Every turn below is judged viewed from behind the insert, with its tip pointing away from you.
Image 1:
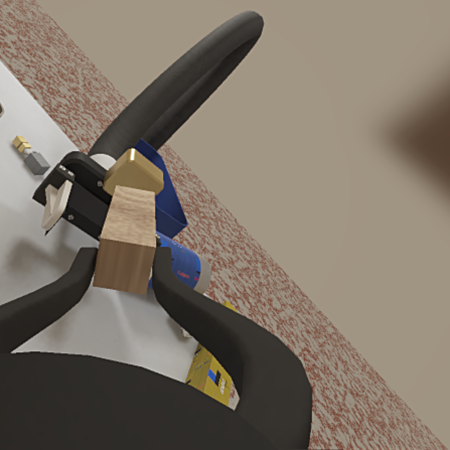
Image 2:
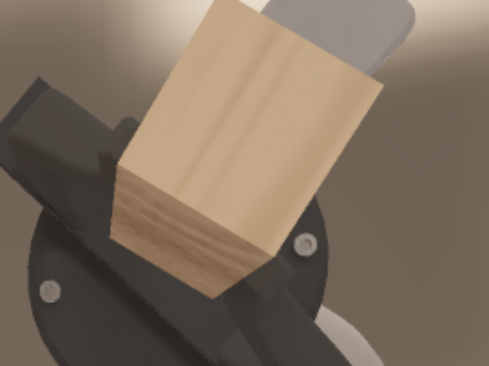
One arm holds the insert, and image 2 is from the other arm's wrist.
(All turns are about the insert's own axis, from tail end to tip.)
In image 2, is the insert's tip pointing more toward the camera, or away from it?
Toward

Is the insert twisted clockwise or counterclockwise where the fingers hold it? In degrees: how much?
Clockwise, 12°

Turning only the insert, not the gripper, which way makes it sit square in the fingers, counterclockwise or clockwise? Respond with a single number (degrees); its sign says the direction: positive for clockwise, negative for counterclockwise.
-12
